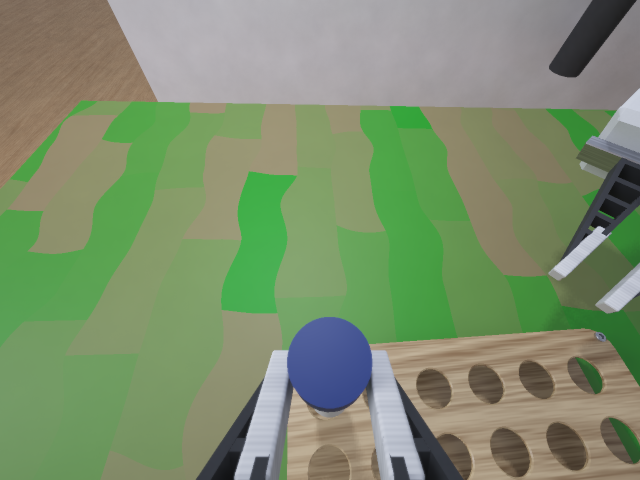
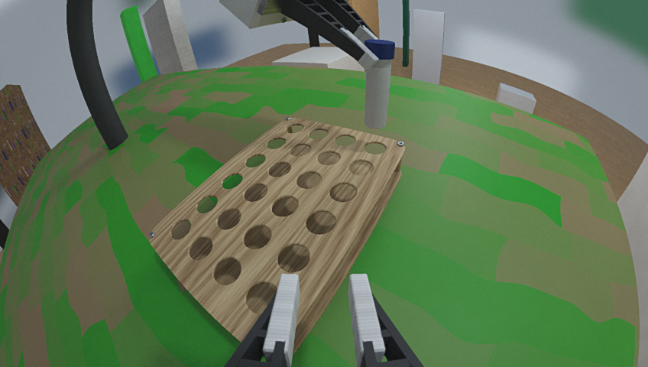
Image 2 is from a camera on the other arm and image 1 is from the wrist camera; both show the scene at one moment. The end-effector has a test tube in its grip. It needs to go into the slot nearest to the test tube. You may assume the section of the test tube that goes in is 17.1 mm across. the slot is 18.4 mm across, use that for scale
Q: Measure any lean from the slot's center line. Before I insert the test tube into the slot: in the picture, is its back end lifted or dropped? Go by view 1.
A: Lifted

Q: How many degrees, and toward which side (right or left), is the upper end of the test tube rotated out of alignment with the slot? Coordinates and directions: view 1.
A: 2.1° to the left

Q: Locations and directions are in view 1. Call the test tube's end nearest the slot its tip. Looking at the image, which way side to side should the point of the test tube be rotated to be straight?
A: Left

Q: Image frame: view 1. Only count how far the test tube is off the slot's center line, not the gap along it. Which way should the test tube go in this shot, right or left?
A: It should go left.
